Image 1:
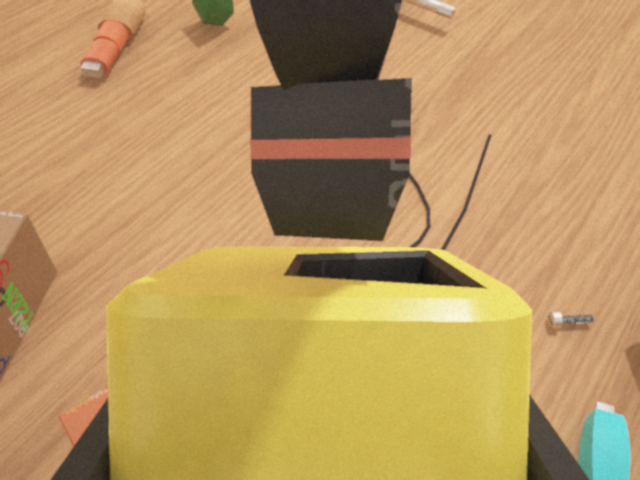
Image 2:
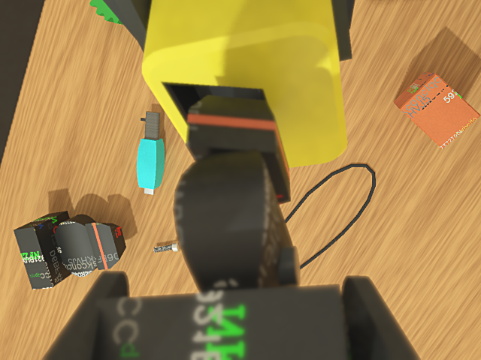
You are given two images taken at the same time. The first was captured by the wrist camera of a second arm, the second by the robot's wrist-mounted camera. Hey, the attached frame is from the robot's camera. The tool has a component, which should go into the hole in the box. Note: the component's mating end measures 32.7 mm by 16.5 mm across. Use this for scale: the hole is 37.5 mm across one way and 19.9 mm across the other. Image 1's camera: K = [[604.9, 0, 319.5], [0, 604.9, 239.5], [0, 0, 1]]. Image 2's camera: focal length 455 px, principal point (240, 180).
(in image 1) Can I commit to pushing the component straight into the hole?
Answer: Not yet. Shift the component 5.5 mm right and 6.2 mm away from the camera. Then slide it straight in.
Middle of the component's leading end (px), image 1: (329, 230)
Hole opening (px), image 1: (370, 263)
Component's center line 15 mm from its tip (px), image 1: (330, 108)
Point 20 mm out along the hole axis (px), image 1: (372, 115)
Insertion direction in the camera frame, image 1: [-0.01, 1.00, 0.08]
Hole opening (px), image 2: (231, 126)
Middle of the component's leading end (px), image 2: (247, 124)
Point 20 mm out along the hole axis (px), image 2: (230, 194)
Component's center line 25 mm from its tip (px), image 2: (246, 218)
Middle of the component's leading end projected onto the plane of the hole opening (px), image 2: (246, 108)
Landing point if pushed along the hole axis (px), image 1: (329, 269)
